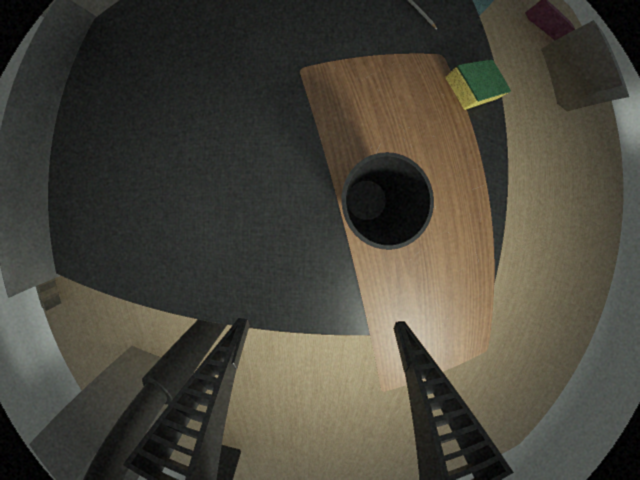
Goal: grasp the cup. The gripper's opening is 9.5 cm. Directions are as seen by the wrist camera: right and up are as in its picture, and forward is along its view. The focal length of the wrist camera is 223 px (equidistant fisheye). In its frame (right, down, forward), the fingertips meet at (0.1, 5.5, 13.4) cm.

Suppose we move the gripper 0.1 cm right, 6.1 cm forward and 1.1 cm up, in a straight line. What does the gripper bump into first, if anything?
Nothing
